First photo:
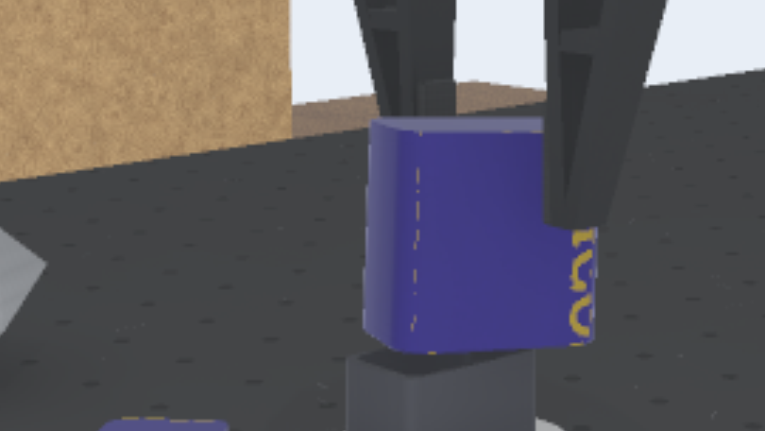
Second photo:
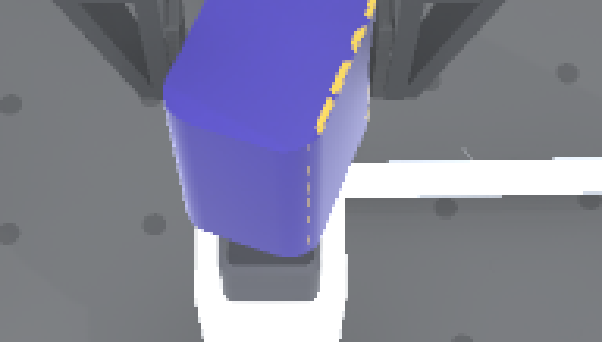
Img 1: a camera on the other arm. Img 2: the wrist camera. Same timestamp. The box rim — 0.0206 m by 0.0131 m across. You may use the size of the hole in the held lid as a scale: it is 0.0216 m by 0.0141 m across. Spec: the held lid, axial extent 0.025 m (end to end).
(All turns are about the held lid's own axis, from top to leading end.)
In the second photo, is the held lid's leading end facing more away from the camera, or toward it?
Away

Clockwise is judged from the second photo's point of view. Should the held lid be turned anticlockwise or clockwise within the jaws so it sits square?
Anticlockwise

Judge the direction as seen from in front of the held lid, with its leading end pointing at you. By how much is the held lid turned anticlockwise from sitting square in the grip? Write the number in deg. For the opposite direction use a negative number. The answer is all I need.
21
